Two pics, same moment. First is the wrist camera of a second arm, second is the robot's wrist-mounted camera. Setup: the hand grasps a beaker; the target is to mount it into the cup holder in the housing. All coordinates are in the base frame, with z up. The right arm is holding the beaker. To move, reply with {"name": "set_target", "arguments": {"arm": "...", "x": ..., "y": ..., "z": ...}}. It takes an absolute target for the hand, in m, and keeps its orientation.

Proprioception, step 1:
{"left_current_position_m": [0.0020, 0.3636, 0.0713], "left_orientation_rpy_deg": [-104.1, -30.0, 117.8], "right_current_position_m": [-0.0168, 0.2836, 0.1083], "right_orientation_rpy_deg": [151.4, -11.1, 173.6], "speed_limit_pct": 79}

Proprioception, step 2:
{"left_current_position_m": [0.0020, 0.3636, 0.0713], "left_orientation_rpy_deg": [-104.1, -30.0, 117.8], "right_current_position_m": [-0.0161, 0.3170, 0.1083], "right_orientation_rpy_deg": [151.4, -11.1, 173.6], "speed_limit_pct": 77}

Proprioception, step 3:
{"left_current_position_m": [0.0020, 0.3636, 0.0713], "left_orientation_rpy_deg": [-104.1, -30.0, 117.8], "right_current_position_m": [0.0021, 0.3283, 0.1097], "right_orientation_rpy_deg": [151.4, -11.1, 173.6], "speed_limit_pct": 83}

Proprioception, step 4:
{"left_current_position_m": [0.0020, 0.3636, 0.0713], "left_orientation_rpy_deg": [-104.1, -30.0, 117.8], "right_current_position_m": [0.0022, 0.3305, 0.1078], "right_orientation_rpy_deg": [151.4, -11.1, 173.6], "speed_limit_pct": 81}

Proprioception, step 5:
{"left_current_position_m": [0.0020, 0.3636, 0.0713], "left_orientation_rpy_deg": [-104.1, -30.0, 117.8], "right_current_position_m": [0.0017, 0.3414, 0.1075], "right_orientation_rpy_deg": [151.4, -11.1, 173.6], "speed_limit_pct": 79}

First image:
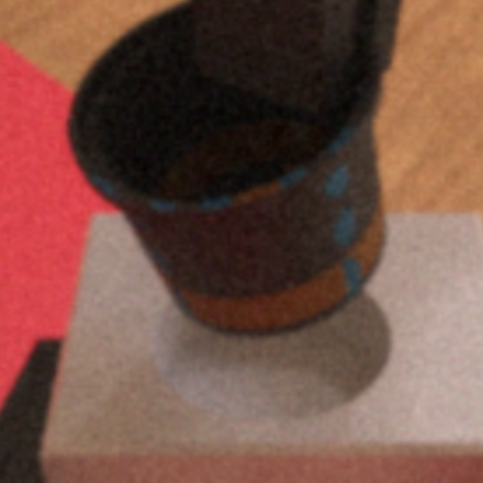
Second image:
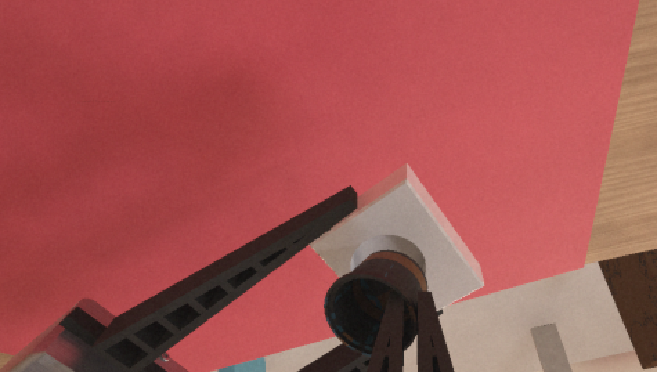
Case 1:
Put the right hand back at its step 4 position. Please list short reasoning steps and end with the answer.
Now at [0.0017, 0.3414, 0.1075]
Move by [0.0005, -0.0109, 0.0003]
x: 0.0017 + 0.0005 = 0.0022
y: 0.3414 - 0.0109 = 0.3305
z: 0.1075 + 0.0003 = 0.1078
Final answer: {"name": "set_target", "arguments": {"arm": "right", "x": 0.0022, "y": 0.3305, "z": 0.1078}}
